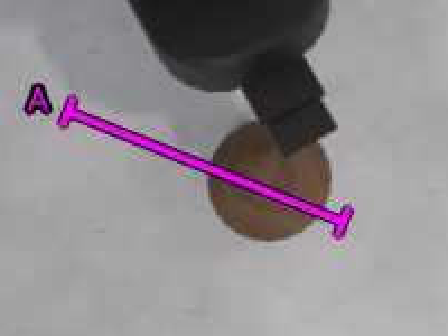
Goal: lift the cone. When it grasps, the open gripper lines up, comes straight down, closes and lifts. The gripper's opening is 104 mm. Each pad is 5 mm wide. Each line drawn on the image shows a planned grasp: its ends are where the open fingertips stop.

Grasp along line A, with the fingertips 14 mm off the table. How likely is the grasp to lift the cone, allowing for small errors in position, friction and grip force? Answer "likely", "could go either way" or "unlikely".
unlikely
